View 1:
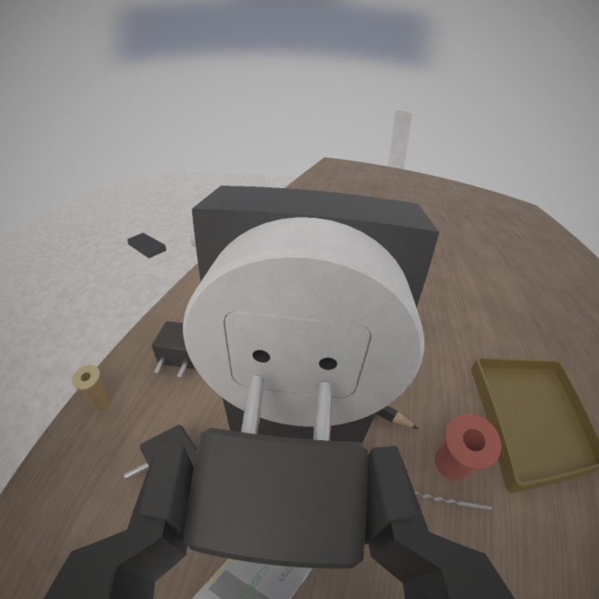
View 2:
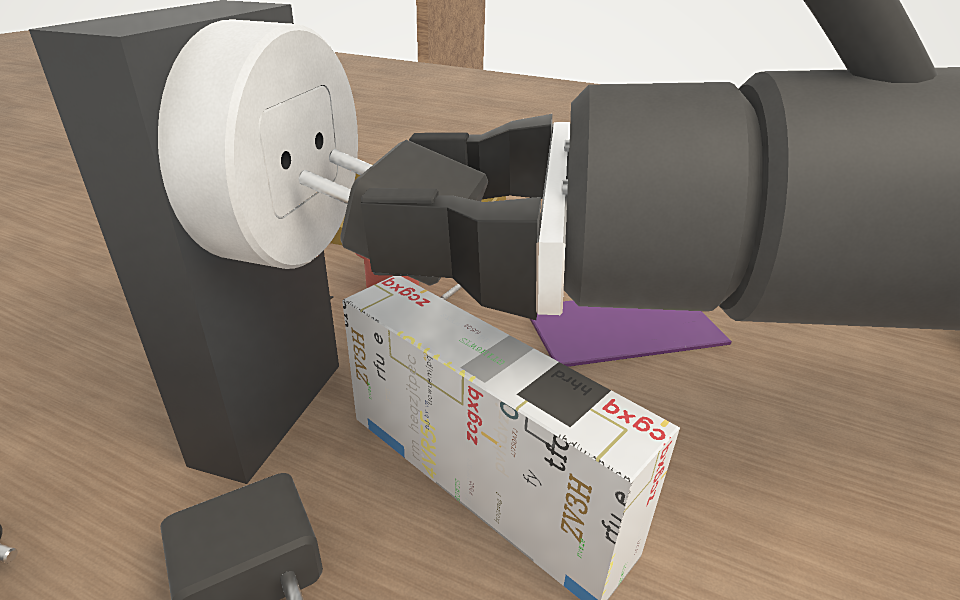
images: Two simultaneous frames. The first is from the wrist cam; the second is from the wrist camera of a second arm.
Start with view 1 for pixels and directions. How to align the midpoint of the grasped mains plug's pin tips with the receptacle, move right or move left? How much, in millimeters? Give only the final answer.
0 mm
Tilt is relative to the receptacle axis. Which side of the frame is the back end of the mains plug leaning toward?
Right
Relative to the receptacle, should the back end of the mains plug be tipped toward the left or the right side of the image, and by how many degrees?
Toward the left side, 3 degrees
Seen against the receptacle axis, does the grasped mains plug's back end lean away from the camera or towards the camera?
Away
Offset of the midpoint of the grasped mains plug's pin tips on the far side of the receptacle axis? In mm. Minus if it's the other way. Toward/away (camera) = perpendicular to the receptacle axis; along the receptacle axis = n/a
4
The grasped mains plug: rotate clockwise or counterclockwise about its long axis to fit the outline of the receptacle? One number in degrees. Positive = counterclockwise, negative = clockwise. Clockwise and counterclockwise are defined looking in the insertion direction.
0
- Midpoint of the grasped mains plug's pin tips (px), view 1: (291, 380)
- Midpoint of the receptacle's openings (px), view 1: (294, 360)
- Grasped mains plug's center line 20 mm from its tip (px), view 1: (283, 450)
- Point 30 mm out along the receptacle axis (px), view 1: (279, 457)
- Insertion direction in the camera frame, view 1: [0.10, -0.58, 0.81]
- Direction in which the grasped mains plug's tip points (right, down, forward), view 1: [0.08, -0.80, 0.60]
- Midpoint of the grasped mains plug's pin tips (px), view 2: (317, 165)
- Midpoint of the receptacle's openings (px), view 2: (303, 150)
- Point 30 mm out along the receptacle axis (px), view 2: (396, 162)
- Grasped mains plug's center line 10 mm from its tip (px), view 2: (347, 178)
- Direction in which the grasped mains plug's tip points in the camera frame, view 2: [-0.91, -0.40, 0.03]
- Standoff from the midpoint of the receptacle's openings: 4 mm
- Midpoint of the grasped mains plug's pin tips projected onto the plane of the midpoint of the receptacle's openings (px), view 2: (304, 163)
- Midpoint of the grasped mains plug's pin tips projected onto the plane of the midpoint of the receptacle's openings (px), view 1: (292, 369)
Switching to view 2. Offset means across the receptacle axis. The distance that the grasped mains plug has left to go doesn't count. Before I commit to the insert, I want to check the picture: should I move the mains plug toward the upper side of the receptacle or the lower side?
Move it toward the upper side in the picture.
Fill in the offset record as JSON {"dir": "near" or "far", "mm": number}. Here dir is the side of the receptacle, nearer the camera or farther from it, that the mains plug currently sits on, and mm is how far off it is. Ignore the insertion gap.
{"dir": "far", "mm": 1}
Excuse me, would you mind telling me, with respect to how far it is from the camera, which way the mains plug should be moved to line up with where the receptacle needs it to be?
Nearer the camera
